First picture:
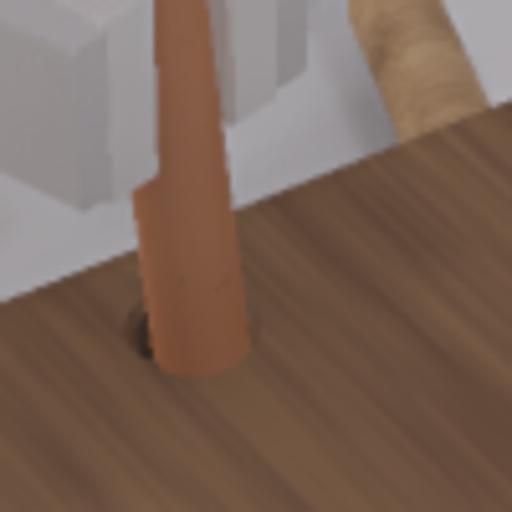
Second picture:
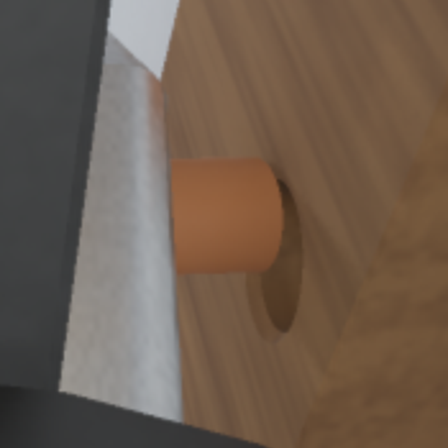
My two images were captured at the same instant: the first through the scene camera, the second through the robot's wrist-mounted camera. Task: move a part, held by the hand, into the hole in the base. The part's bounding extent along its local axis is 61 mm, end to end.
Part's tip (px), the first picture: (201, 348)
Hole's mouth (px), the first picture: (193, 327)
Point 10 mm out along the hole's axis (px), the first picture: (191, 254)
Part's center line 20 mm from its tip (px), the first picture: (180, 189)
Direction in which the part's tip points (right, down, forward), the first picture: [0.09, 0.87, 0.49]
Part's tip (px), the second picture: (255, 214)
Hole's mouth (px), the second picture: (272, 260)
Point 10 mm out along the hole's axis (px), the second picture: (159, 256)
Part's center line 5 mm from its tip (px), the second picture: (202, 215)
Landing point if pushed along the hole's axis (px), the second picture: (264, 215)
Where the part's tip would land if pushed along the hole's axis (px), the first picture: (201, 354)
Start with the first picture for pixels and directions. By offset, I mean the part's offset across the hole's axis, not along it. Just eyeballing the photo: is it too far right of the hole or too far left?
It's too far right.
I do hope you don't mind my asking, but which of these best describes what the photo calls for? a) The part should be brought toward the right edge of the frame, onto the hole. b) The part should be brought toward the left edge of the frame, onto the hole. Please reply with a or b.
b
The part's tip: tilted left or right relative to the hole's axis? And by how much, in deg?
5° right
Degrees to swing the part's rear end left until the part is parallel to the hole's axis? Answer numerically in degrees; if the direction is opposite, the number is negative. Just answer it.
-5
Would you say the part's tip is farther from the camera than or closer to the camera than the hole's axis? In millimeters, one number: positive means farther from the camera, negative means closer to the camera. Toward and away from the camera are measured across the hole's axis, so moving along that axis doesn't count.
-4
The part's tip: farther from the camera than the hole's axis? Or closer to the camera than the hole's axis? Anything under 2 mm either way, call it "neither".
Closer
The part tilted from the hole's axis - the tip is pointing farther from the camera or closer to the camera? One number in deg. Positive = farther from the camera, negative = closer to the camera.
-5
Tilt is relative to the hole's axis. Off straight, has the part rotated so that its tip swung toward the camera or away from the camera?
Toward the camera
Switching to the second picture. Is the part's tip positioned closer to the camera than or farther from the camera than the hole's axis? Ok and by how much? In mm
2 mm farther
